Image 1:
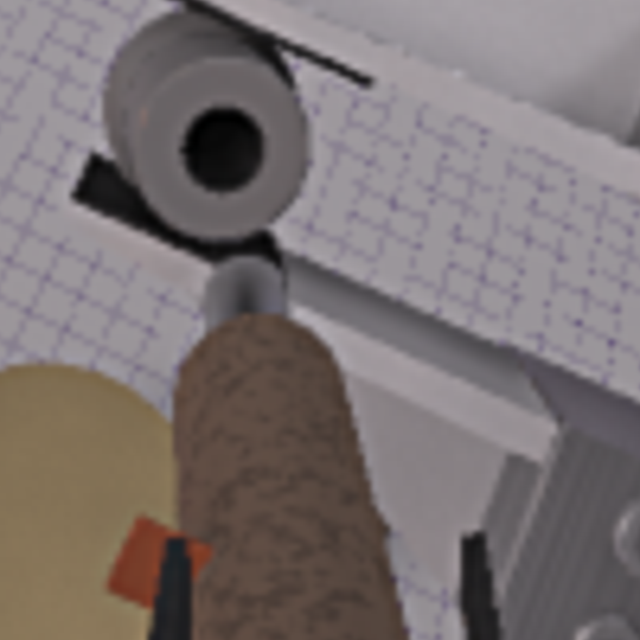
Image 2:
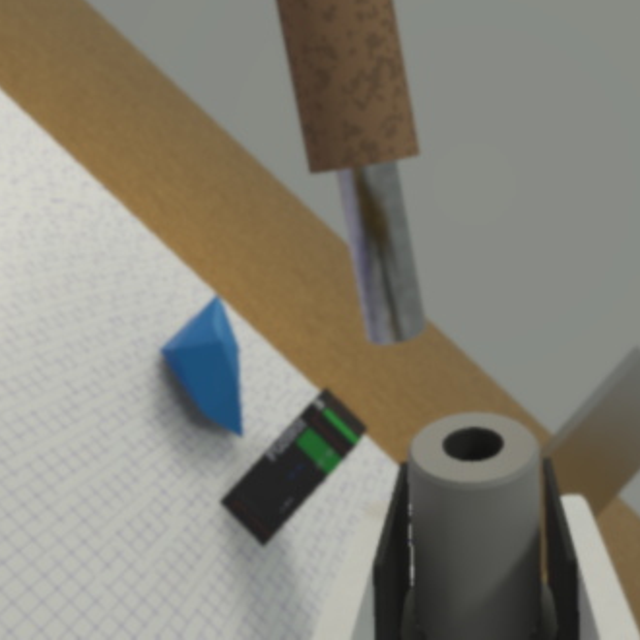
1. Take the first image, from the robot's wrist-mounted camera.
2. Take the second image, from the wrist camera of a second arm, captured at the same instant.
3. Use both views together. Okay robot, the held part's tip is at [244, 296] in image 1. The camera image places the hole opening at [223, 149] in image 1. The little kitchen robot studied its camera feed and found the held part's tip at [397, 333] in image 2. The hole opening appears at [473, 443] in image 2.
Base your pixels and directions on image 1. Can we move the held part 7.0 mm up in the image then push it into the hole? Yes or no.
No. Tilt the held part's back end 3 degrees right and 7 degrees up in the image, pivoting on its tip. Then make that move, and push it straight in.
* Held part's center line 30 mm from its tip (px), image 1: [278, 535]
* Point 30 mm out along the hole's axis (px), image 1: [276, 241]
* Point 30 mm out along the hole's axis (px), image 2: [462, 130]
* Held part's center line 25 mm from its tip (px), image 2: [344, 50]
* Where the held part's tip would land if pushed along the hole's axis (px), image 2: [403, 464]
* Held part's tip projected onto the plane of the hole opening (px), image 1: [225, 253]

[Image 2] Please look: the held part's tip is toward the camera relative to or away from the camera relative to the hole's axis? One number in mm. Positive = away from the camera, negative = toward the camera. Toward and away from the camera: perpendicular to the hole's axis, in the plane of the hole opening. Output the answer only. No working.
-2.4

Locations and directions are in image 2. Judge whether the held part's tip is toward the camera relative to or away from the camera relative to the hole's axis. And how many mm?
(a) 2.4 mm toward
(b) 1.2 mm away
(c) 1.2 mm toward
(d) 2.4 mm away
a
